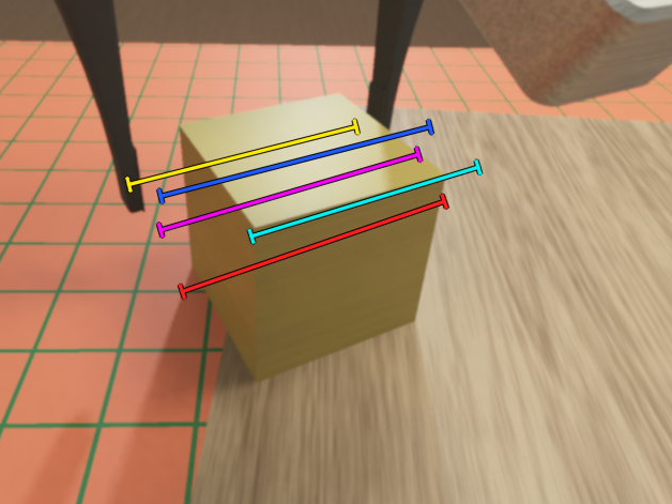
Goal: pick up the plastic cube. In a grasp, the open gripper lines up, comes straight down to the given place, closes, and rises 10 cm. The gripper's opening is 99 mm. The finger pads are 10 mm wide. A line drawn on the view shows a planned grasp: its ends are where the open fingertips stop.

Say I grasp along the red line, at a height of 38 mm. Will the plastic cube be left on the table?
No.
